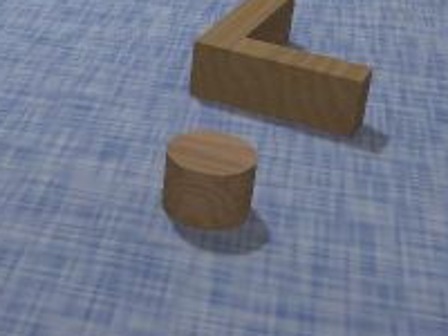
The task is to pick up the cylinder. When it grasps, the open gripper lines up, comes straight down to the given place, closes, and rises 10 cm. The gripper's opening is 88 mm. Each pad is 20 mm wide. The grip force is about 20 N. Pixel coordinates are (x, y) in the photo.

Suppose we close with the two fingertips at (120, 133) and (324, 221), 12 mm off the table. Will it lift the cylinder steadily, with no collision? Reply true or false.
true
